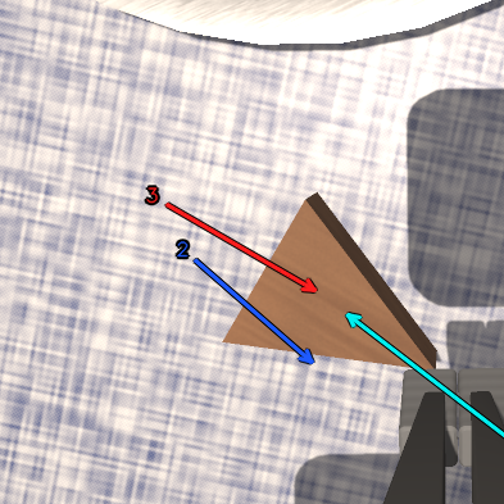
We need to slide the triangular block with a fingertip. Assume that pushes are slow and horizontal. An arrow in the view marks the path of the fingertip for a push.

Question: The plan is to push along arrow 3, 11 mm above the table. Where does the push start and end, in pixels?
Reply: From (167, 205) to (314, 290)

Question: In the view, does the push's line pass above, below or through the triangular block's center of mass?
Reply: Through it

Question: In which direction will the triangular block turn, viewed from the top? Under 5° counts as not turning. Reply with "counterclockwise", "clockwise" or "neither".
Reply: neither
